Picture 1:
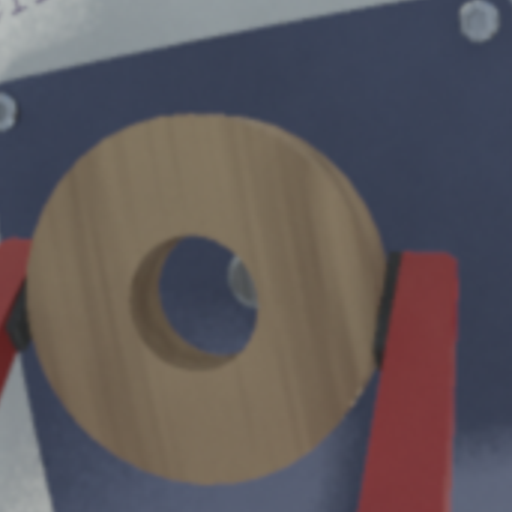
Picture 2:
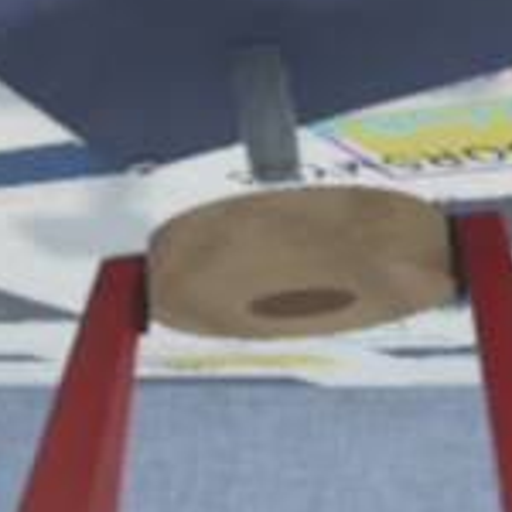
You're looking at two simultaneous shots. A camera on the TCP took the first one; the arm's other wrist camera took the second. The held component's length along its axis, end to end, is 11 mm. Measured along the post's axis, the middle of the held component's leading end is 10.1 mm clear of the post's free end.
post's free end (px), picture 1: [253, 278]
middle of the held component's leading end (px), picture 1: [218, 291]
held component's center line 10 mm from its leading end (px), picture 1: [195, 302]
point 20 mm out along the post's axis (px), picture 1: [197, 298]
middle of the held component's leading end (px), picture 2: [296, 235]
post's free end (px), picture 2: [277, 177]
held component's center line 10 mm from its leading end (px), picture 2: [301, 298]
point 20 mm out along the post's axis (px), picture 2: [299, 298]
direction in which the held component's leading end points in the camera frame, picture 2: [-0.09, -0.94, 0.32]
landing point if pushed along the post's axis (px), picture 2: [284, 175]
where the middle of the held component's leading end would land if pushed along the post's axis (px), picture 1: [245, 282]
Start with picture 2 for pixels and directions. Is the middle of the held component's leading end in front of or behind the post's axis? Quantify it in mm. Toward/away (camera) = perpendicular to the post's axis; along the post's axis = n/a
1 mm in front
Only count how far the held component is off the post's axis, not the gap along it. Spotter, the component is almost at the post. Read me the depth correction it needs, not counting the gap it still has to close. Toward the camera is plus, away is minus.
-1 mm
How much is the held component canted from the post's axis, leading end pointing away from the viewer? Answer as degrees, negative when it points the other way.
0
